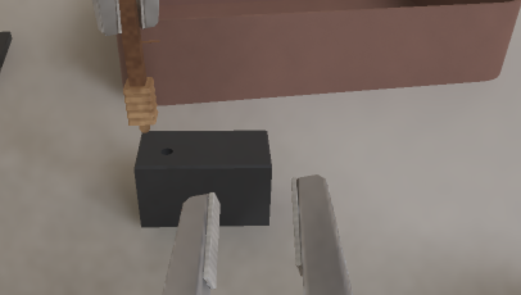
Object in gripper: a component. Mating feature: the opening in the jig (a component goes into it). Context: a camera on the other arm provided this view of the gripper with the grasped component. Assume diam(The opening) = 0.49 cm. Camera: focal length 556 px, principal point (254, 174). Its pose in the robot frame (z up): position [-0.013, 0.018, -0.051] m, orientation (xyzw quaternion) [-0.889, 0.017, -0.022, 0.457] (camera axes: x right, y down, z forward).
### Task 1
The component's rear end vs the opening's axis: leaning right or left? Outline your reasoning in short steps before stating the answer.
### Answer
Tip at (145, 130)
50 mm back along its center line: (126, 1)
If it were straight, that would be at (131, 3)
The difference has a component of 5.4 px left
At about 3.0 px/mm, that's 5.4 / 3.0 = 1.8 mm
Its rear end leans asin(1.8 / 50) = 2° that way, so its tip points right
=> left

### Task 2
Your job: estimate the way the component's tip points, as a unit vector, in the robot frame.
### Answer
[0.04, -0.05, -1.00]

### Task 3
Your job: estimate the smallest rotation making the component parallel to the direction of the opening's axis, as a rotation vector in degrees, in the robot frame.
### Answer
[3, 2, 0]

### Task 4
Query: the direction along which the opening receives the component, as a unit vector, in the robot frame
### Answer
[0.00, 0.00, -1.00]

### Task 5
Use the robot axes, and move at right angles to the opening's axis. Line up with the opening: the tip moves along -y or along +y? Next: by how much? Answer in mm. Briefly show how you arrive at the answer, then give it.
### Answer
Move right ≈ 7.7 mm, along [0.99, 0.14, 0.00]
Move to the far side ≈ 0.3 mm, along [-0.14, 0.99, 0.00]
y: 7.7 × 0.14 + 0.3 × 0.99 = 1.4 mm
=> +y, 1.4 mm

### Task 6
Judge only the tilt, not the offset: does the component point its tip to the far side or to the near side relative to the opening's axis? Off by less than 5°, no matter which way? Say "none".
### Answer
none
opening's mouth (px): (166, 151)
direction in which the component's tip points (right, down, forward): [0.02, 0.84, 0.54]
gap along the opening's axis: 10.7 mm
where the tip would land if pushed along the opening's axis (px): (147, 153)
